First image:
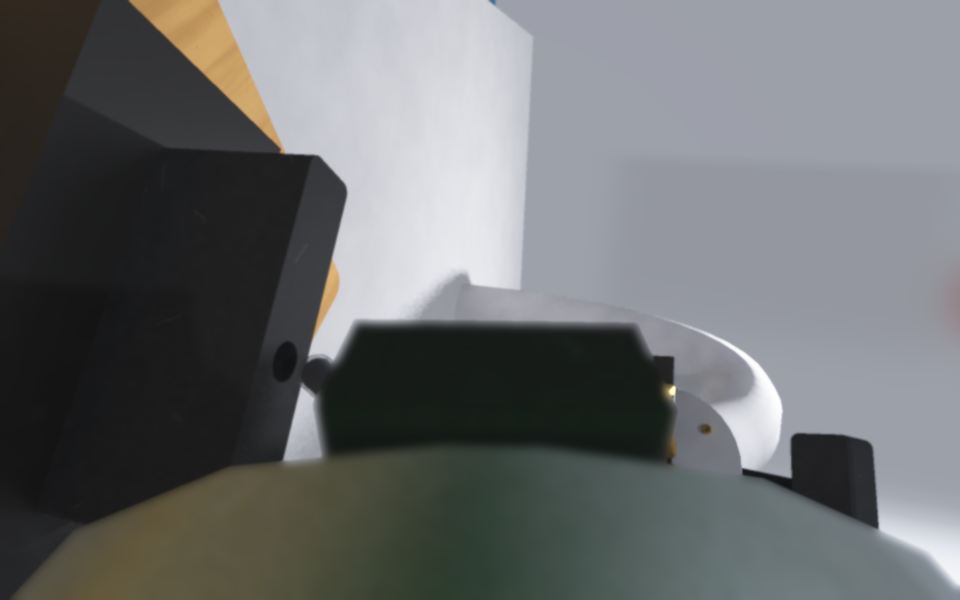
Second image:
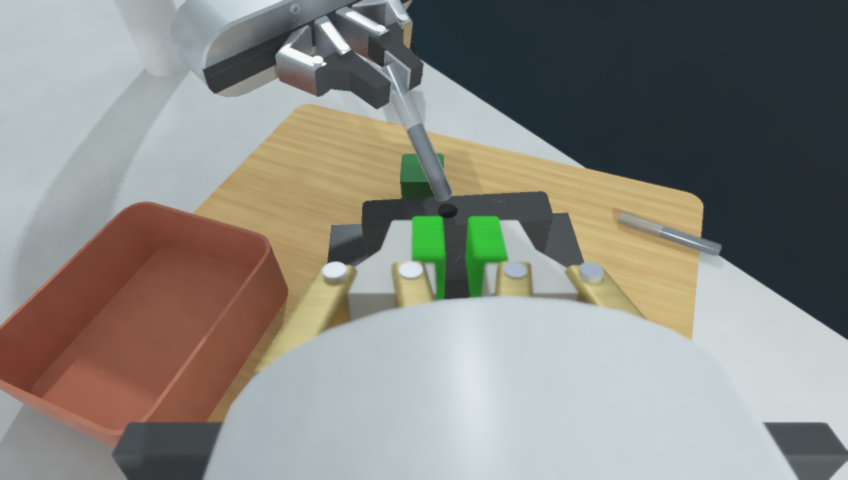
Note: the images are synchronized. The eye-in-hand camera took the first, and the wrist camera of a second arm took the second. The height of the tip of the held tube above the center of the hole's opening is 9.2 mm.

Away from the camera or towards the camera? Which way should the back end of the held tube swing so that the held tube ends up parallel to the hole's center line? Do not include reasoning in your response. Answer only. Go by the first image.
away
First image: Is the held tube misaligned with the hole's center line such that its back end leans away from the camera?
no
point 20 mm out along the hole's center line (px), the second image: (448, 183)
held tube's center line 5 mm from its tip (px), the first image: (323, 378)
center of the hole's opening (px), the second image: (447, 210)
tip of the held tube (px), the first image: (313, 370)
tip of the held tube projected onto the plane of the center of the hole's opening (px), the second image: (445, 209)
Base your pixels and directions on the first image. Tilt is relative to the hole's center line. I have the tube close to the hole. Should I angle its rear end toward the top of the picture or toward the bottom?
Top
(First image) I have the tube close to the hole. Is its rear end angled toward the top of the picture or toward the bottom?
Bottom
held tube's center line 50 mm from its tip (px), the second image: (406, 109)
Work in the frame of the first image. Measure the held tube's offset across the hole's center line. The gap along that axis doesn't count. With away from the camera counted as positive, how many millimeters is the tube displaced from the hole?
-1.3 mm
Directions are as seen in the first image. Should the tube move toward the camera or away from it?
away
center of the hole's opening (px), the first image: (285, 361)
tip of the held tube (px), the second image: (445, 197)
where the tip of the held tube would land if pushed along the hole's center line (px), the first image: (281, 365)
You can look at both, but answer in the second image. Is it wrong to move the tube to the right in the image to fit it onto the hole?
No
